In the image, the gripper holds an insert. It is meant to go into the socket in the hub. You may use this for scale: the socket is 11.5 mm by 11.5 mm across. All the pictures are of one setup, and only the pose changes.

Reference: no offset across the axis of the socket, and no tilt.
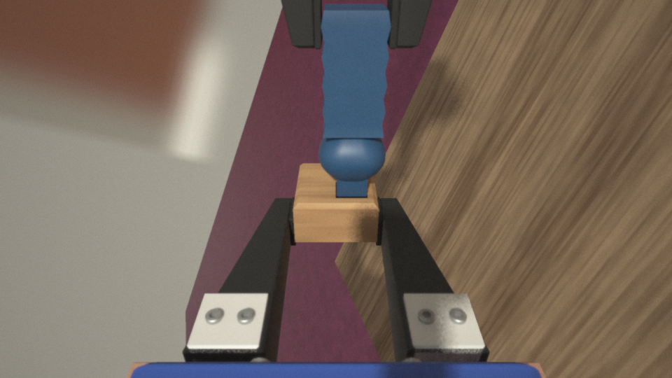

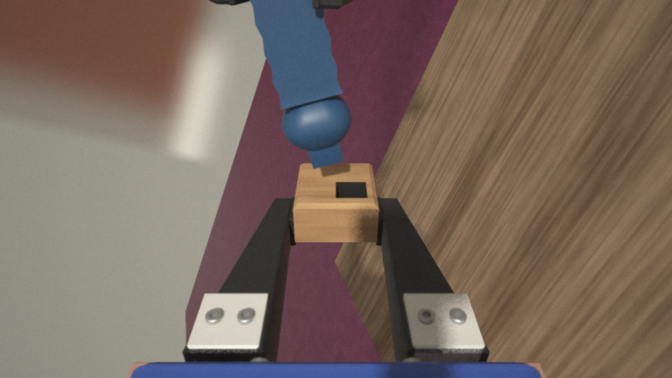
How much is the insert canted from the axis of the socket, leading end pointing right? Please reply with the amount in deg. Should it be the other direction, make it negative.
+12
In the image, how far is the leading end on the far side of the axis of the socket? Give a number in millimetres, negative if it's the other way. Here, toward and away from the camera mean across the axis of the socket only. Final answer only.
-0.1
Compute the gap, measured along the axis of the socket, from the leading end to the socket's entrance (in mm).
12.7

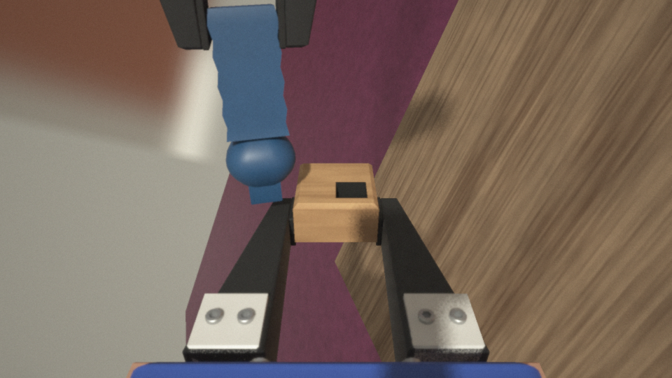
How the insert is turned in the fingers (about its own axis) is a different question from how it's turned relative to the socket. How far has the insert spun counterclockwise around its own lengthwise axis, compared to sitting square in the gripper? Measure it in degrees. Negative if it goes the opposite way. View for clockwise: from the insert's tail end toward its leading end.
+2
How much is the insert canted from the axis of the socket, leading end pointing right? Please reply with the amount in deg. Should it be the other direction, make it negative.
+2
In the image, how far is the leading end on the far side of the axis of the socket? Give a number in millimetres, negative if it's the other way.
-3.6
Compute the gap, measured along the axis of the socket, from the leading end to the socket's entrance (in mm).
0.8

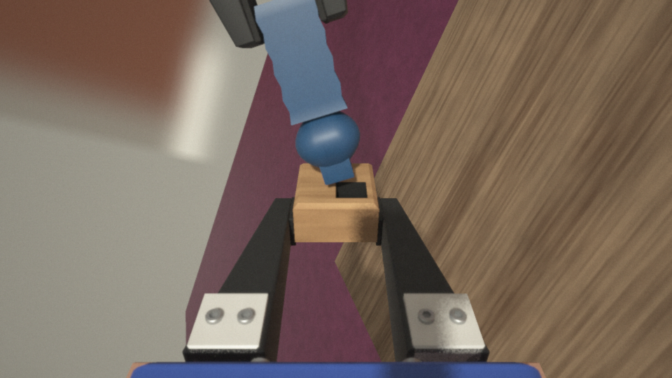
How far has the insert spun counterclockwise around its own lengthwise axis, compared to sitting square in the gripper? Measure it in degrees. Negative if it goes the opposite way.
+4
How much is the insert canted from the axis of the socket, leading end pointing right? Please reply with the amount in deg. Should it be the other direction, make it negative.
+17
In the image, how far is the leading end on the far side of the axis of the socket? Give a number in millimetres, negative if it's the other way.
+1.2
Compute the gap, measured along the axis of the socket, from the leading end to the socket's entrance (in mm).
4.5

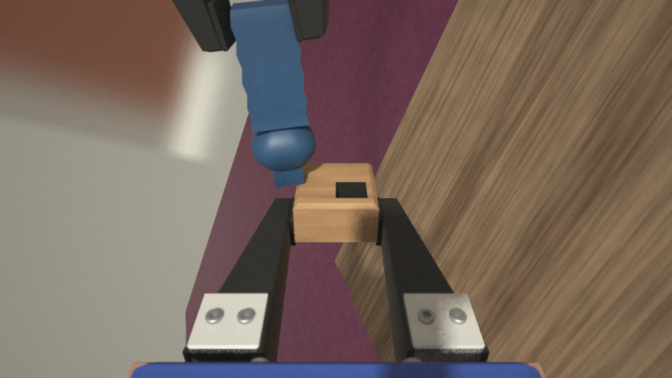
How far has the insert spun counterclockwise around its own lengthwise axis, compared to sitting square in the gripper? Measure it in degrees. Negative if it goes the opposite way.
+17
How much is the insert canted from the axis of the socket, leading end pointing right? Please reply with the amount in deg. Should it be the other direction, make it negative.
+4
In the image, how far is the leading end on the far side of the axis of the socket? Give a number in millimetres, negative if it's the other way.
+8.2
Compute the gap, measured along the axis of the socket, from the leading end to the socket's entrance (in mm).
0.6

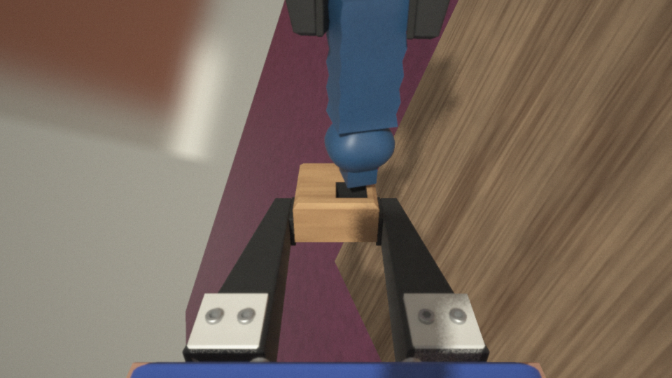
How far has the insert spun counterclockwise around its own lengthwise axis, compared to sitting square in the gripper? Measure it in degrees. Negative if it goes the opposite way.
+23
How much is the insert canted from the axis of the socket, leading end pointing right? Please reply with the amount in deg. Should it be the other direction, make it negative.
-1
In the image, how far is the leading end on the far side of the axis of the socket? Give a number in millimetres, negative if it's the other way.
+0.2
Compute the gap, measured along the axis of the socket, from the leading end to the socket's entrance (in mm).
5.0

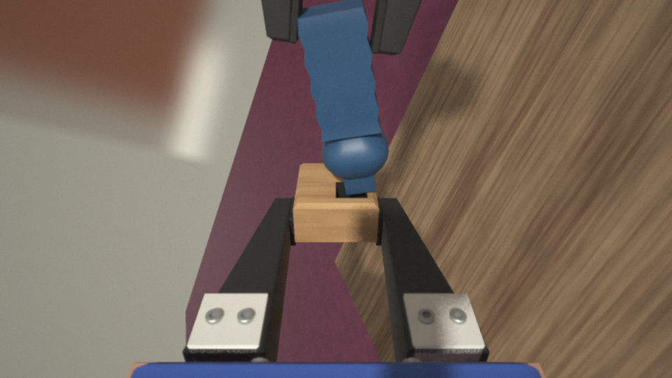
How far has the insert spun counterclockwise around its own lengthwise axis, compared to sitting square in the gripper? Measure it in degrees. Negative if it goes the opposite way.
+1
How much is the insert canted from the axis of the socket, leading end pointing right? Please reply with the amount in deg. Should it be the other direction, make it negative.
+10
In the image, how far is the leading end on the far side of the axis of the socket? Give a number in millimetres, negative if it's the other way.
+1.1
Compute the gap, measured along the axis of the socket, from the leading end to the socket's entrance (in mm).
1.3

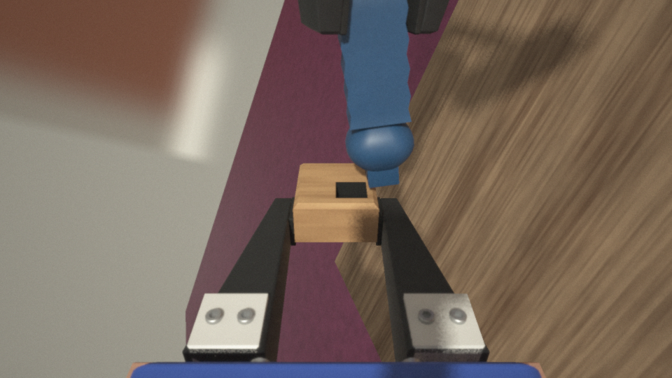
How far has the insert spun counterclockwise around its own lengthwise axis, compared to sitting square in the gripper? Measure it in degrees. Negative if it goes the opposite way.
-23
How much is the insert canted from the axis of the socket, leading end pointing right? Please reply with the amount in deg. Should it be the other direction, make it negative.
+7
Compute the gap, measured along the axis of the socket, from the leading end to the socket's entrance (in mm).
4.5
